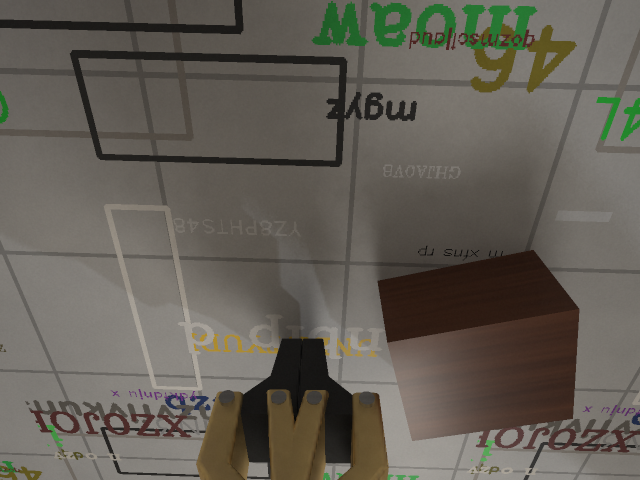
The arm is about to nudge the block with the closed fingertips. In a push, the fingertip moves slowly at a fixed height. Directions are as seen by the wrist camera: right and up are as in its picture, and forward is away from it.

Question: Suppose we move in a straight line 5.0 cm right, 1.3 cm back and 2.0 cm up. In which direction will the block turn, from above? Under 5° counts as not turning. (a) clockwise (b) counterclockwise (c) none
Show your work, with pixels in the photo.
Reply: The push goes from (303, 362) to (455, 313).
In the photo, it goes mostly right.
The center of mass is at (471, 347). Projected to the push's height, it's at (466, 335).
The push's line passes above the center of mass.
Pushing right, above the center of mass, turns it clockwise.
Answer: a
